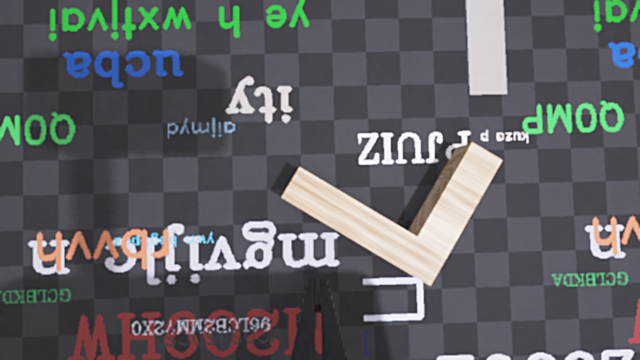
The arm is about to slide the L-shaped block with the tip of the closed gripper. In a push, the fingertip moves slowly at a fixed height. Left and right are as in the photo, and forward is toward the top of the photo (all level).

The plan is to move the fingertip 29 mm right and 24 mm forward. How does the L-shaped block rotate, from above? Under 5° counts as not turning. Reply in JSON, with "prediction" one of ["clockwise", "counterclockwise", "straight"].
{"prediction": "straight"}

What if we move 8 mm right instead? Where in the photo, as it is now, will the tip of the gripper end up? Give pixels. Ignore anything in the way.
[334, 280]

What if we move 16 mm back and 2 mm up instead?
[317, 317]
